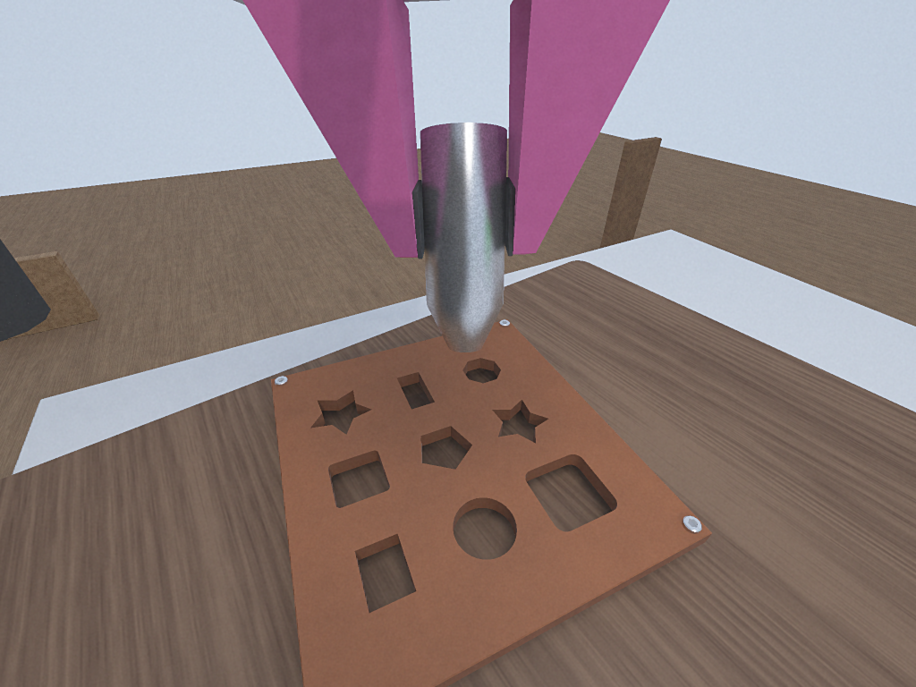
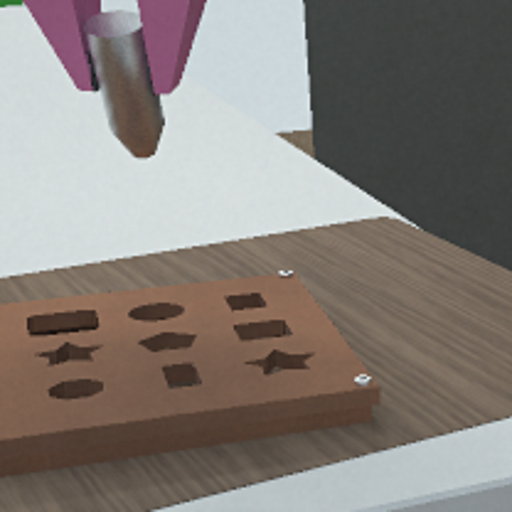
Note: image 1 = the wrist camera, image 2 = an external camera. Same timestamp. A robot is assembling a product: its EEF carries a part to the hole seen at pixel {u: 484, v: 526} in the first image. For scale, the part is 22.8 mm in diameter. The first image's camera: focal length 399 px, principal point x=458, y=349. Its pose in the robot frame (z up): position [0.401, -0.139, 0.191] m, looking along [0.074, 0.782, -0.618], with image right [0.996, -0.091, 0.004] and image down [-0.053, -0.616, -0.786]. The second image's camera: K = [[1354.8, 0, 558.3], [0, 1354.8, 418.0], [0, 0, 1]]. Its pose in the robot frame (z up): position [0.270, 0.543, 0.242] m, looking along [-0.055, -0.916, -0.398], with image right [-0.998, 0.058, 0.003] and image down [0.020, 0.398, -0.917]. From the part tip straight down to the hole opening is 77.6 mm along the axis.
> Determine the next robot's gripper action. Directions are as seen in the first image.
Swing the part's top 2° right and 20° to the near side, pivoting on its tip. Shift the part 9.8 mm right and 15.6 mm to the near side. Then slide it straight in.
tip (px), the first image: x=465, y=347
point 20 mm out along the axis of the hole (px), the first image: x=487, y=498
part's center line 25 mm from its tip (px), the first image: x=464, y=264
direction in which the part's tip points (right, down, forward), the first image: [0.01, 0.95, 0.31]
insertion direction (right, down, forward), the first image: [0.00, 0.79, 0.62]
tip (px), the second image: x=143, y=152
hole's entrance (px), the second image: x=156, y=311
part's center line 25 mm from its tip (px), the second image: x=131, y=100
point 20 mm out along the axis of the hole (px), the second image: x=151, y=270
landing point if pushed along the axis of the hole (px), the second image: x=164, y=323
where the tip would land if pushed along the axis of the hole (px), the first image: x=462, y=489
